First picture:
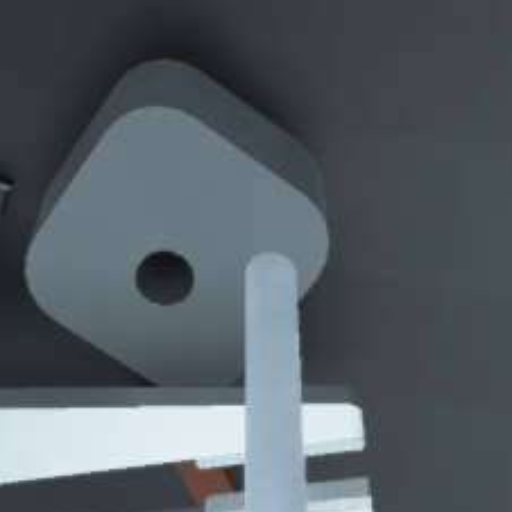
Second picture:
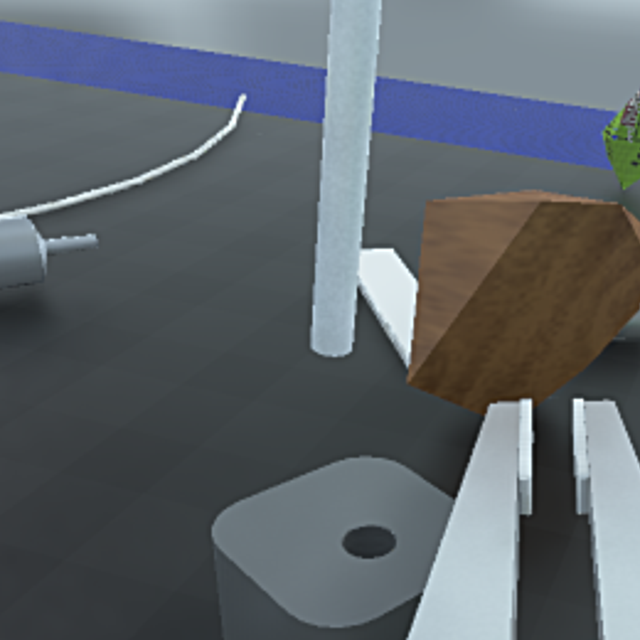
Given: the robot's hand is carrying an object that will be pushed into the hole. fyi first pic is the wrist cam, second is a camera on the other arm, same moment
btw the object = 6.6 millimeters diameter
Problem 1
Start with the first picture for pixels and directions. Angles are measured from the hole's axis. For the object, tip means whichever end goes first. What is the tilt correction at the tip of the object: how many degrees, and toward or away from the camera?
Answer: 5.0° away from the camera
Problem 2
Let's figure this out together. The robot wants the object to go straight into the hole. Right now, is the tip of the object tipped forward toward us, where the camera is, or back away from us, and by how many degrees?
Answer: Forward toward us, 5.0 degrees.
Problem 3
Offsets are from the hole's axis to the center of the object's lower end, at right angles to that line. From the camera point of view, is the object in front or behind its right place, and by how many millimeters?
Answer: In front, 12 mm
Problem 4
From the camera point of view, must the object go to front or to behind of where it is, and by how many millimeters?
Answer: To behind, 12 mm
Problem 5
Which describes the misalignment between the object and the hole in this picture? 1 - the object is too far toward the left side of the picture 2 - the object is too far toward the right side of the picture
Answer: 2
